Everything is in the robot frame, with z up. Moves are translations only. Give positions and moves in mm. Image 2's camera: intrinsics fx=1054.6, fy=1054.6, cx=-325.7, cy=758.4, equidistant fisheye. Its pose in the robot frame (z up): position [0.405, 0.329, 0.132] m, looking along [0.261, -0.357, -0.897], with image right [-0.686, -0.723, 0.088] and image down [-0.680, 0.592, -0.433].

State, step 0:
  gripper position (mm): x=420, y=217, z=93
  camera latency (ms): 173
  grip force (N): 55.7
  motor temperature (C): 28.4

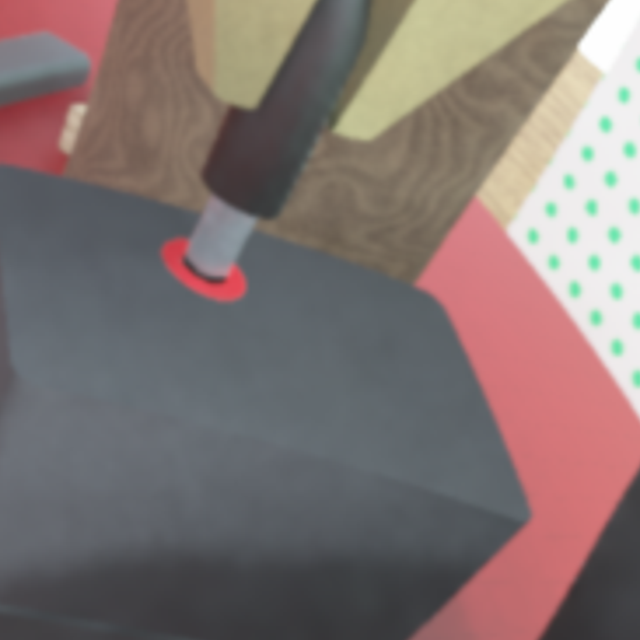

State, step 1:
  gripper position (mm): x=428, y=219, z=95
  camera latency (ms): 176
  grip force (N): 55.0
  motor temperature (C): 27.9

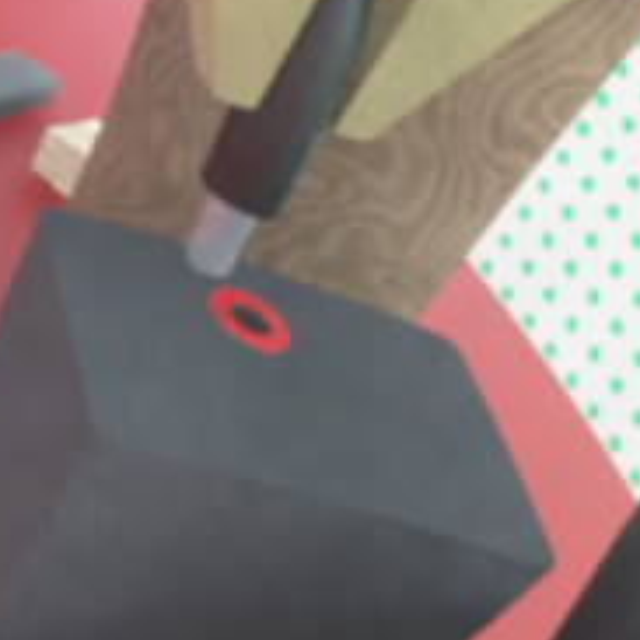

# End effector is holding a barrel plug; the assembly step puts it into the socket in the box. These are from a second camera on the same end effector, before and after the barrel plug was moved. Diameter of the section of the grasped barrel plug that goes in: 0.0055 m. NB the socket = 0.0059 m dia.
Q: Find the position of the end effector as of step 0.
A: x=420, y=217, z=93
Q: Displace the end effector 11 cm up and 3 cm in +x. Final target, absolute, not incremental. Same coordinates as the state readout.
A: x=458, y=219, z=205
